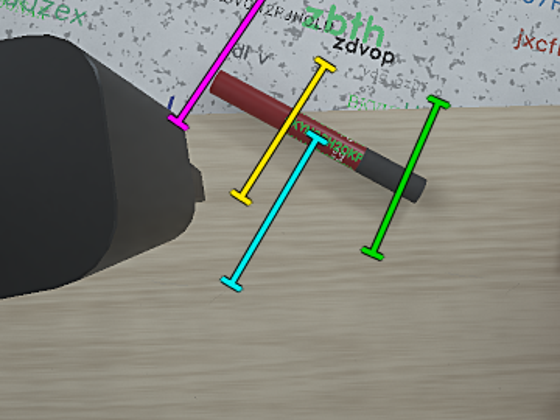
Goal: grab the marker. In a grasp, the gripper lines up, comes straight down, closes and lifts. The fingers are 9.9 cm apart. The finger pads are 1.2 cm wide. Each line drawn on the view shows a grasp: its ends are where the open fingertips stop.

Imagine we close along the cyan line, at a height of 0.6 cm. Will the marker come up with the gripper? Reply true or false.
false
